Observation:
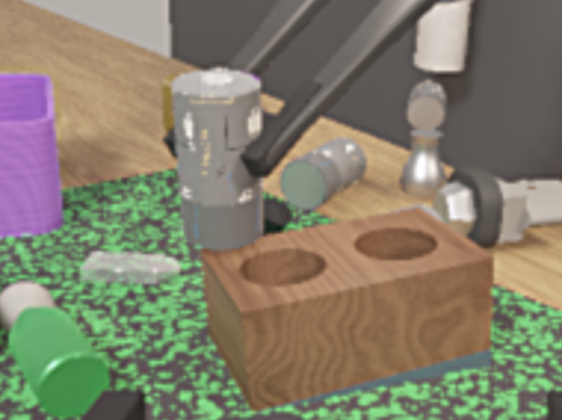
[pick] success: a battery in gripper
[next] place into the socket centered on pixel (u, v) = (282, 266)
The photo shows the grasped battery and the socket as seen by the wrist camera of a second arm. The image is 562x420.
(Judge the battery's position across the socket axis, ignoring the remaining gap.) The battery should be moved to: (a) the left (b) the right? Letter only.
b
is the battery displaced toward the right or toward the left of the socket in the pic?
toward the left
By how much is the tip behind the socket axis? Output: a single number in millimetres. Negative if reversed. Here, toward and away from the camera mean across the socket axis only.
24.0
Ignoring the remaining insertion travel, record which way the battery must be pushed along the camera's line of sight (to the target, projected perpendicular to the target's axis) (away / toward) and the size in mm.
Toward, 24.0 mm
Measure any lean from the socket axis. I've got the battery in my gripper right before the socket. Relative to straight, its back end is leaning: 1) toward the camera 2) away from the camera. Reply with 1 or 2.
1
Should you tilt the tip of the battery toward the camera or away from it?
toward
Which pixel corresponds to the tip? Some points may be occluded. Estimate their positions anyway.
[223, 231]
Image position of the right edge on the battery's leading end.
[263, 230]
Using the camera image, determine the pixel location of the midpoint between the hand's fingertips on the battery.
[212, 159]
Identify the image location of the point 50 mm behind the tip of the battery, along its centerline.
[216, 82]
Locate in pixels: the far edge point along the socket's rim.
[279, 249]
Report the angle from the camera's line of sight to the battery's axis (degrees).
62°
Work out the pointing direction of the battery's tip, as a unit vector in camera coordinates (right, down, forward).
[-0.04, 0.88, 0.48]
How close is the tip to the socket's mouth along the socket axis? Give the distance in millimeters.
3.3 mm
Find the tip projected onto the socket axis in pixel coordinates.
[282, 256]
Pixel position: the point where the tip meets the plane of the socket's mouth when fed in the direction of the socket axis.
[224, 240]
